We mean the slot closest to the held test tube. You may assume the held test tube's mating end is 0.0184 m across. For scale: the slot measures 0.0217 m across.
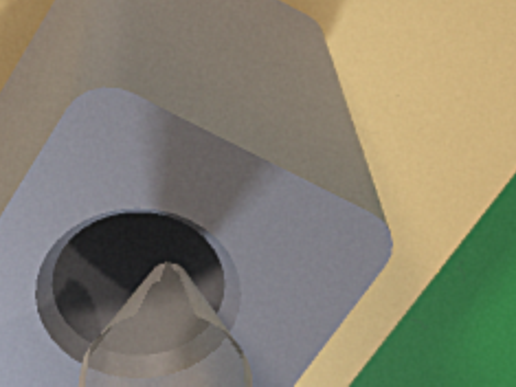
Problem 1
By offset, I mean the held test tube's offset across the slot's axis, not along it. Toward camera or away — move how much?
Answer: 3.8 mm away from the camera.
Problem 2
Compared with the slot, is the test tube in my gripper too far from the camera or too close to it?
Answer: It's too close to the camera.
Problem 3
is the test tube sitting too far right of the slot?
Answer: yes
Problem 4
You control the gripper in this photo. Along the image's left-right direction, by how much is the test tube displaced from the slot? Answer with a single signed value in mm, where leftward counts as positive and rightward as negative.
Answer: -3.8 mm
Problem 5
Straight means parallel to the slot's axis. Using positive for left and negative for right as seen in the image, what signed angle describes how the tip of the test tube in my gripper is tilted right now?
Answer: -2°
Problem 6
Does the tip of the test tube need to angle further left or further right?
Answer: Further left
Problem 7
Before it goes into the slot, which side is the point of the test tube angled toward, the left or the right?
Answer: It's angled toward the right.
